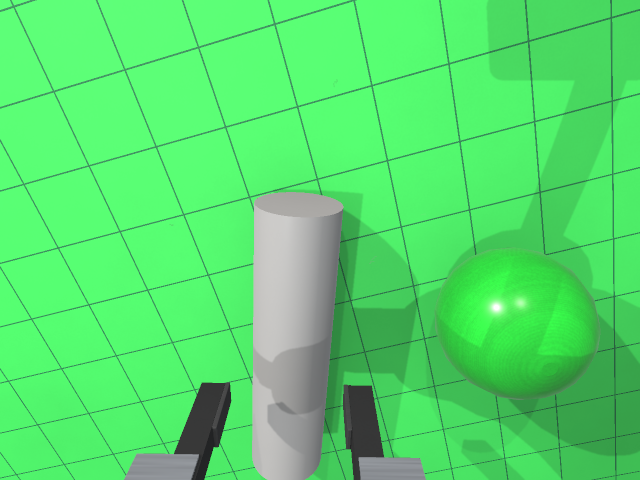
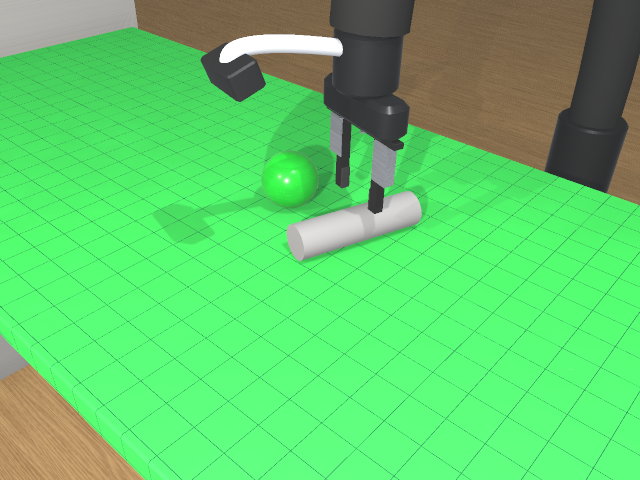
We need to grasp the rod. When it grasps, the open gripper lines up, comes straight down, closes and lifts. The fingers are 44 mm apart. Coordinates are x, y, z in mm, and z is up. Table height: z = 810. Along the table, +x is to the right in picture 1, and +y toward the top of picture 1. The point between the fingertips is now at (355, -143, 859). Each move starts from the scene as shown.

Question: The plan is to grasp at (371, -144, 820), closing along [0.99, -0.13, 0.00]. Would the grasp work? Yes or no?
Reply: No

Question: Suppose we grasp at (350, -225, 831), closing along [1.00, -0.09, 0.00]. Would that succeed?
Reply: No

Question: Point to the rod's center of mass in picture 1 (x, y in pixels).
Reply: (292, 344)

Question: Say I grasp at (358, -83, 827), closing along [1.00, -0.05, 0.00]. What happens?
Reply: It's held firmly, and lifts cleanly.

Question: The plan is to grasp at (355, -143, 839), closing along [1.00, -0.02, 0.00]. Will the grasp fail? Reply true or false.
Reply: true

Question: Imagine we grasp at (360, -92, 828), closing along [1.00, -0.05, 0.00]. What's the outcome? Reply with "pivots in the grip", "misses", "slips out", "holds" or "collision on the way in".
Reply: holds

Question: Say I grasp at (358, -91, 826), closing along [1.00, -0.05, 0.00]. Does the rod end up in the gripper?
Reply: Yes

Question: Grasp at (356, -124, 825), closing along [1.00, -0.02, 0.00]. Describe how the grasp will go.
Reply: It's held firmly, and lifts cleanly.
